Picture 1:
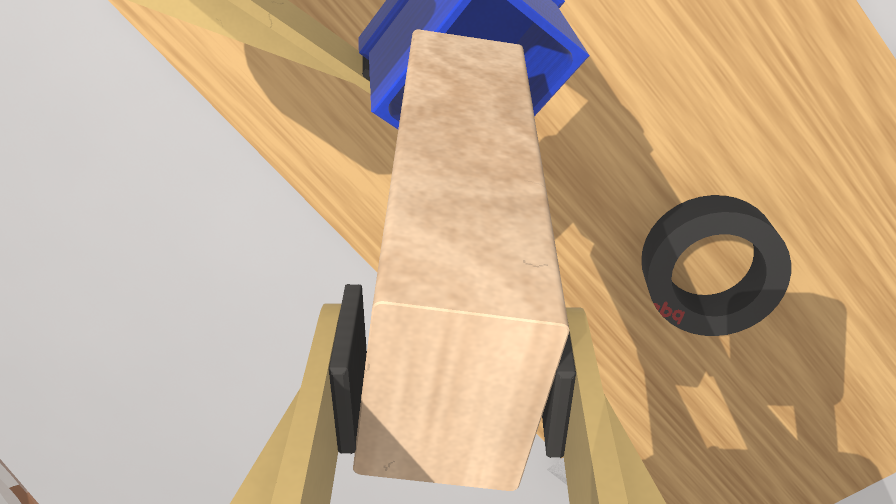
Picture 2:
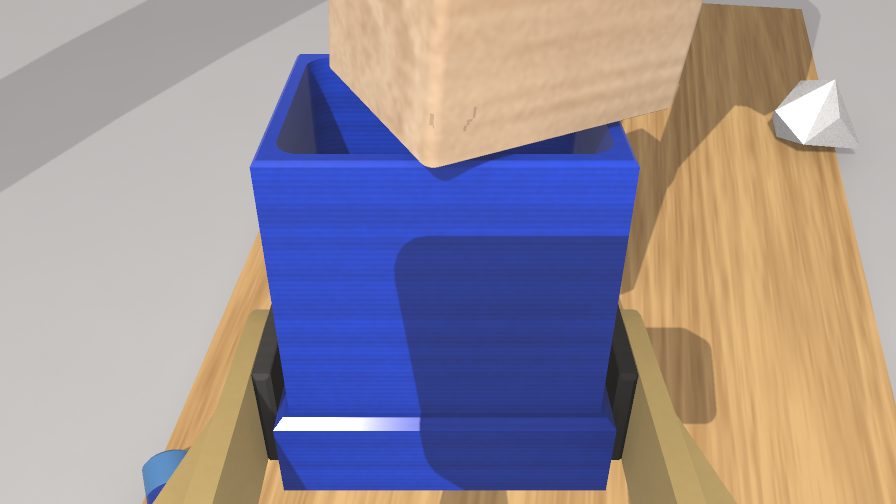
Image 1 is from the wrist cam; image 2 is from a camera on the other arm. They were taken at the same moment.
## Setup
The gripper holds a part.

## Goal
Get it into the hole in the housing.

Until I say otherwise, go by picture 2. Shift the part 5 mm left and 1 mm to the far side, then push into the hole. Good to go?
Not yet. Swing the part's tail end 5° left and 5° to the far side, pivoting on its tip. Twist it 30° clockwise, as seen from its tail end. Then make that move, and guide it straight in.
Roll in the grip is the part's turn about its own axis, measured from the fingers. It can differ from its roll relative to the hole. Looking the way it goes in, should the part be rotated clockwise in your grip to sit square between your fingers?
No
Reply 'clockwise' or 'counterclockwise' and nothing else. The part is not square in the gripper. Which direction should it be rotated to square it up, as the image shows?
counterclockwise
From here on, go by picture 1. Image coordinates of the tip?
(457, 106)
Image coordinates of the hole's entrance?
(479, 84)
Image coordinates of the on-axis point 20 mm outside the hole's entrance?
(496, 136)
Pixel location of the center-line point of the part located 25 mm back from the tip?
(456, 177)
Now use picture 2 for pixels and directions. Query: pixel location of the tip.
(499, 86)
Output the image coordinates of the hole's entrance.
(444, 100)
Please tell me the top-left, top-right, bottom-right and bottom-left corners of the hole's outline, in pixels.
(309, 57), (580, 57), (618, 154), (271, 154)
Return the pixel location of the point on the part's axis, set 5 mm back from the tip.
(506, 34)
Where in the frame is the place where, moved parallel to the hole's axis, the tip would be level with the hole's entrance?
(498, 106)
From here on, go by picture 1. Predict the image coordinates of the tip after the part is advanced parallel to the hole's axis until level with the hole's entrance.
(455, 101)
